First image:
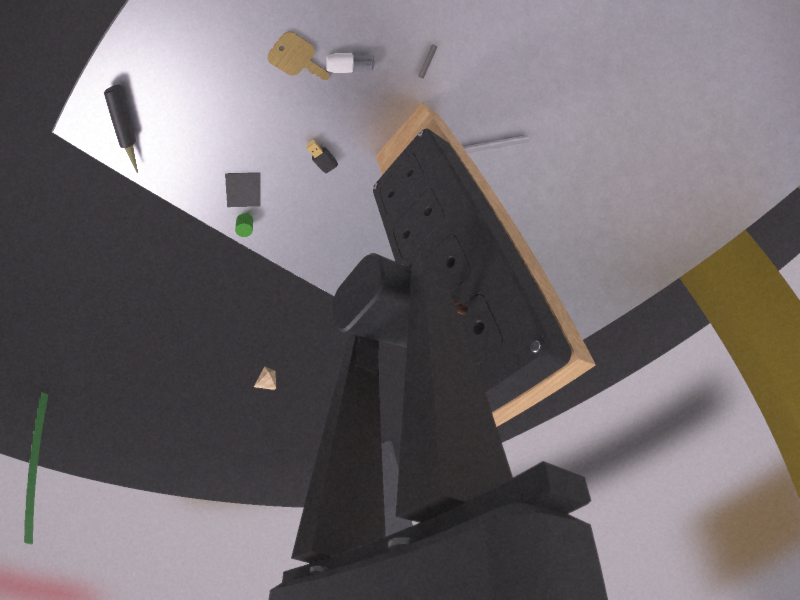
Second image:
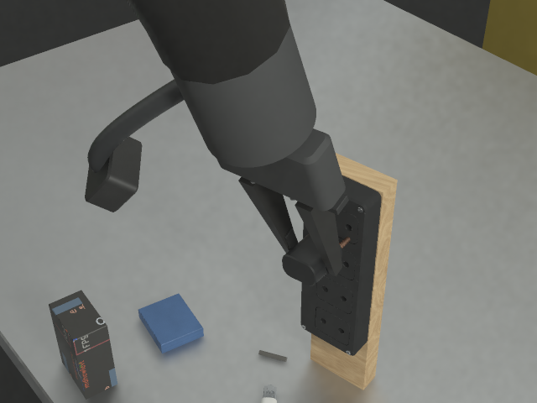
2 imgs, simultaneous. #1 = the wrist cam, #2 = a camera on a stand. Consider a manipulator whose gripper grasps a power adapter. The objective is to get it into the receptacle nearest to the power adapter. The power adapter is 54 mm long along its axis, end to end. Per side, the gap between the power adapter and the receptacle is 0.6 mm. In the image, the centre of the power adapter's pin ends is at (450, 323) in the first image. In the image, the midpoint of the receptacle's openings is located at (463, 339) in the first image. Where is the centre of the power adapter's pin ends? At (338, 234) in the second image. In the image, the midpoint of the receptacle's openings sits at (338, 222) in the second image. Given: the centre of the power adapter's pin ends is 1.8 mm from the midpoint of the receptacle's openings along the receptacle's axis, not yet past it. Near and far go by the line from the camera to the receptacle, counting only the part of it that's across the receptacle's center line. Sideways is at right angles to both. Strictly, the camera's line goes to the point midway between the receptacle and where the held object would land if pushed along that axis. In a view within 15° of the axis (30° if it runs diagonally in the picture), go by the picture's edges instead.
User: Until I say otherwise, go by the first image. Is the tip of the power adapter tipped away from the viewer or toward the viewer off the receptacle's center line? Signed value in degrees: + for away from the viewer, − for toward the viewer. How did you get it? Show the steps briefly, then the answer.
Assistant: Tip at (450, 323)
50 mm back along its center line: (362, 294)
If it were straight, that would be at (362, 294)
The difference has a component of 0.0 px toward the viewer
At about 1.43 px/mm, that's 0.0 / 1.43 = 0.0 mm
Its tail end leans asin(0.0 / 50) = 0° that way
Answer: 0
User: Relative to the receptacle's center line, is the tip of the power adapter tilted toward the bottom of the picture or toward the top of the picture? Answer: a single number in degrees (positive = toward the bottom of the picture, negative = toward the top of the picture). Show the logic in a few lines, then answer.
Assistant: Tip at (450, 323)
50 mm back along its center line: (362, 294)
If it were straight, that would be at (362, 294)
The difference has a component of 0.0 px toward the bottom of the picture
At about 2.66 px/mm, that's 0.0 / 2.66 = 0.0 mm
Its tail end leans asin(0.0 / 50) = 0° that way
Answer: 0
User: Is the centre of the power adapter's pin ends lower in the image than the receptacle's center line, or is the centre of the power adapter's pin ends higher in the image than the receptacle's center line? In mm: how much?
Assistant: Higher, 5.4 mm
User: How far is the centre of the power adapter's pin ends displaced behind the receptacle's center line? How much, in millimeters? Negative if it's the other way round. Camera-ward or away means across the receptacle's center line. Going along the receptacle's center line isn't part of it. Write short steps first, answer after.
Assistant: The first image: tip at (450, 323), receptacle at (463, 339)
The second image: tip at (338, 234), receptacle at (338, 222)
Let g be the gap along the axis, d the offset away from the first image's camera, and s the offset downward in the first image
s ≈ -5.4 mm
In the first image it looks 7.5 mm out along the axis: 0.66 g + 0.75 d + 0.02 s = 7.5
In the second image it looks 6.9 mm across the axis (down is positive): 0.97 d + 0.25 s = 6.9
Solving: g = 1.9 mm, d = 8.5 mm
Answer: 8.5
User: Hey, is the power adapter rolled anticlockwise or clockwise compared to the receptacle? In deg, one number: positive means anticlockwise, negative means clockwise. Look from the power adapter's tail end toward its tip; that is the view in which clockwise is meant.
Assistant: 3
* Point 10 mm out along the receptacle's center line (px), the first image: (448, 335)
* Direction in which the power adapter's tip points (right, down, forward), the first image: [0.75, 0.25, 0.61]
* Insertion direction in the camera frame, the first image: [0.75, 0.25, 0.61]
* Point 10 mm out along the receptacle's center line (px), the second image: (331, 229)
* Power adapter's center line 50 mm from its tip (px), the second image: (300, 268)
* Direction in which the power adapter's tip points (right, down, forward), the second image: [0.62, -0.50, 0.61]
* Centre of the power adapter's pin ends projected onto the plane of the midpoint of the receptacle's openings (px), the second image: (339, 233)
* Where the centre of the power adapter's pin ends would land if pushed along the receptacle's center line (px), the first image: (453, 323)
